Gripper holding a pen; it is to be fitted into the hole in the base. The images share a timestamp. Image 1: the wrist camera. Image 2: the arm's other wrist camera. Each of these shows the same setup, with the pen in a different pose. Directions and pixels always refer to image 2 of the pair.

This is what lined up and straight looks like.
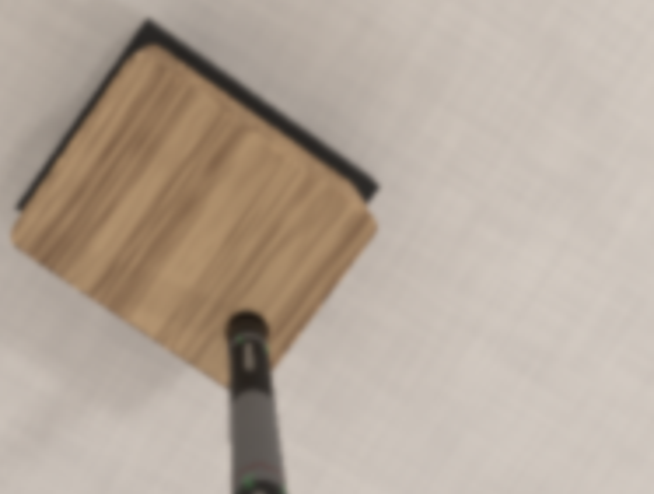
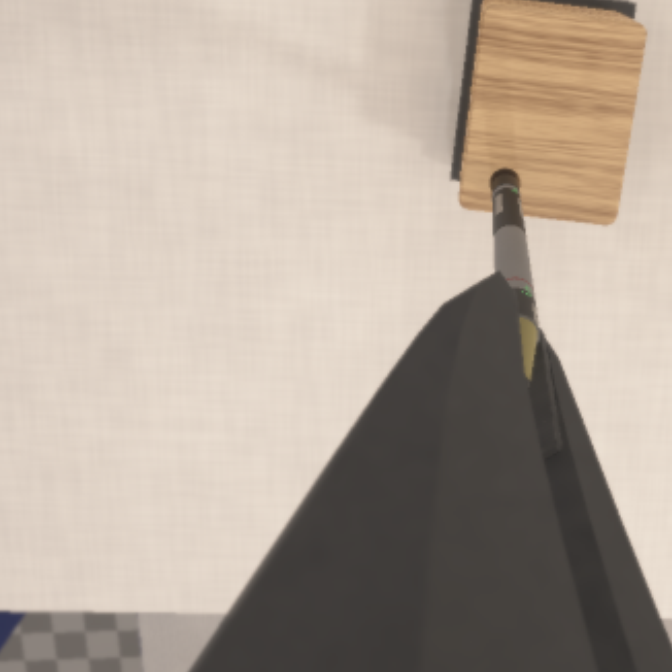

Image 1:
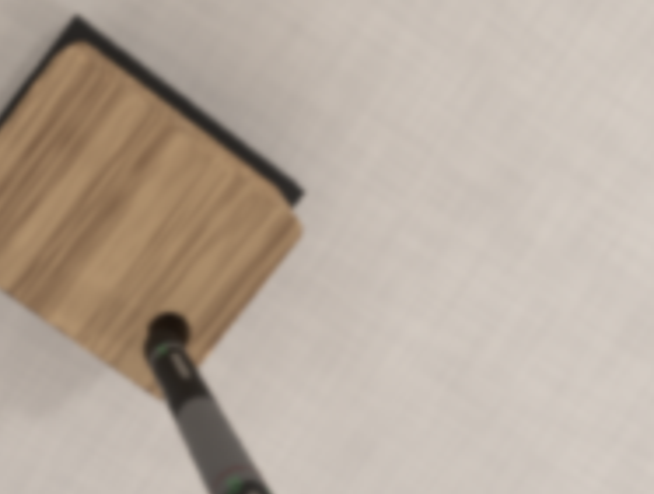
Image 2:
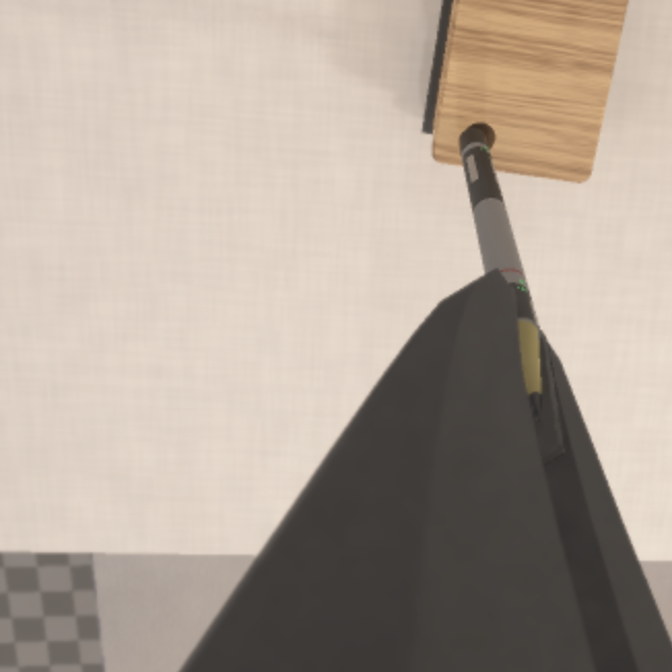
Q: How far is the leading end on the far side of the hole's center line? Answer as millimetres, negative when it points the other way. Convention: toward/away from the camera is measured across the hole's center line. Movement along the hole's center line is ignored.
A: -0.8
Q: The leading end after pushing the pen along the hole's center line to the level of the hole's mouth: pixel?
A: (471, 135)

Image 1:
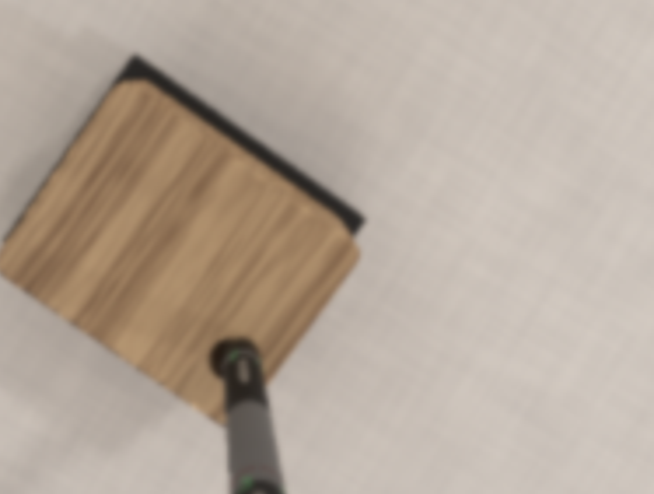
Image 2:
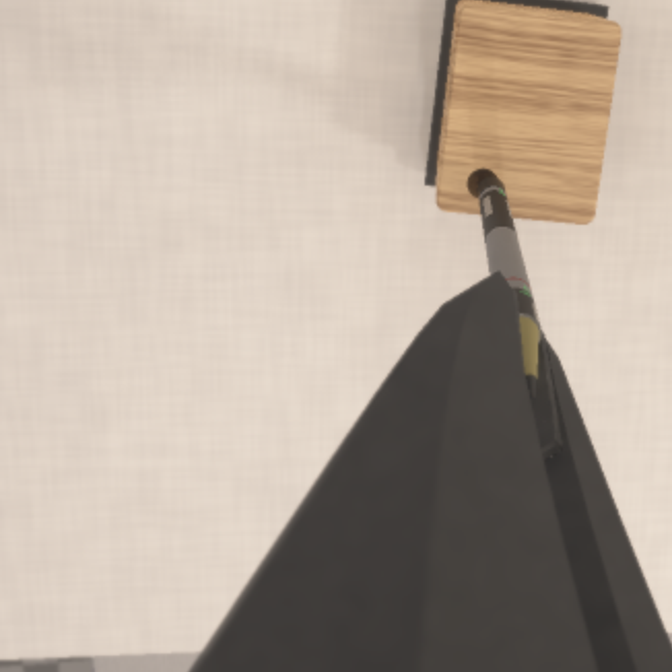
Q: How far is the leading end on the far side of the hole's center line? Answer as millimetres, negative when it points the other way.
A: 1.6
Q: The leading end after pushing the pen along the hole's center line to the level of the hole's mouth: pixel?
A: (490, 187)
